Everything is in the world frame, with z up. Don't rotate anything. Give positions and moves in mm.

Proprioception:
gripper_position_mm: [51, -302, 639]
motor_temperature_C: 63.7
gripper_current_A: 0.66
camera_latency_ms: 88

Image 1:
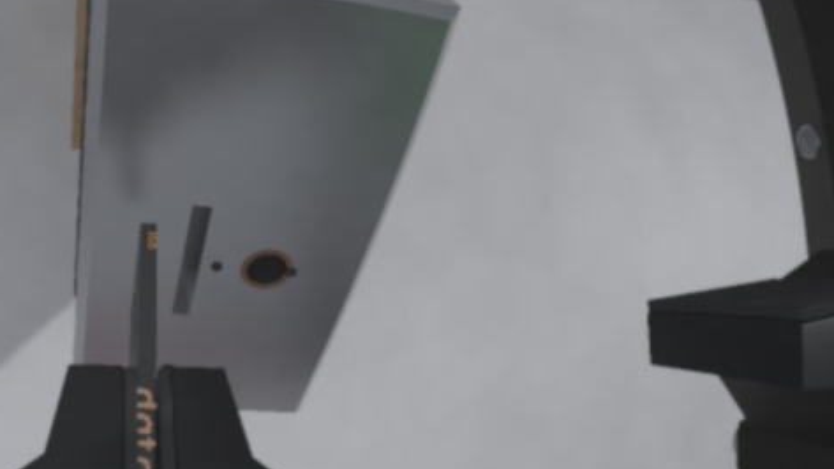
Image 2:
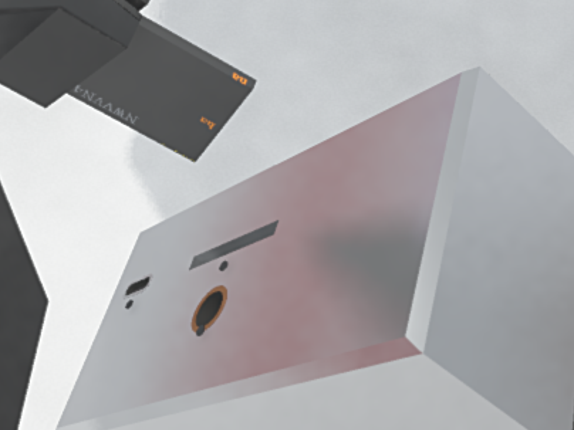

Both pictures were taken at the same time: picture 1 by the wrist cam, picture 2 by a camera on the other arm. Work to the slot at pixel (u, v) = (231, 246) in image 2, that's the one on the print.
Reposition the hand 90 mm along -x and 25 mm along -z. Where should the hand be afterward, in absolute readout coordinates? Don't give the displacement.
[-39, -302, 614]
